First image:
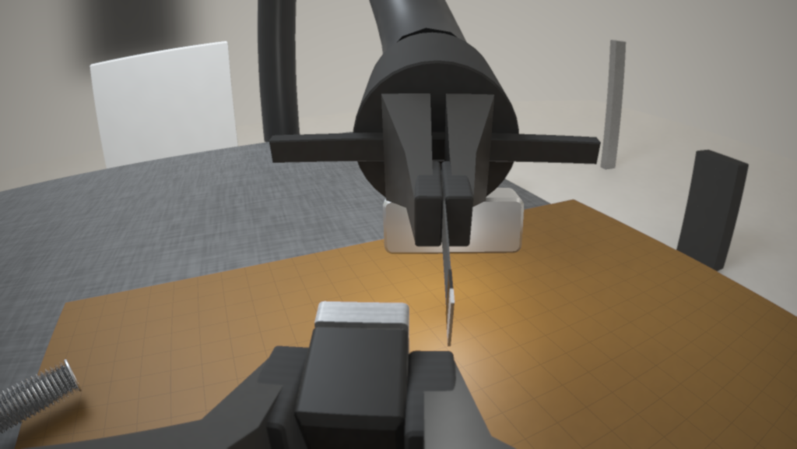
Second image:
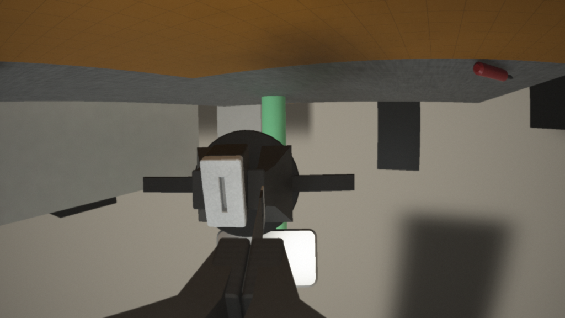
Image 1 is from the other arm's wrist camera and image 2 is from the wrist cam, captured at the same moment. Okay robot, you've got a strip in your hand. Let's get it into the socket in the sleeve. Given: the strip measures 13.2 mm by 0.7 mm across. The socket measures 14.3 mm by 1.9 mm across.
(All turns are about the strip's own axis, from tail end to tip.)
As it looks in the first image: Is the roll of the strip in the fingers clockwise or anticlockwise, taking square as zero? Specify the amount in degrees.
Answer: 0 deg
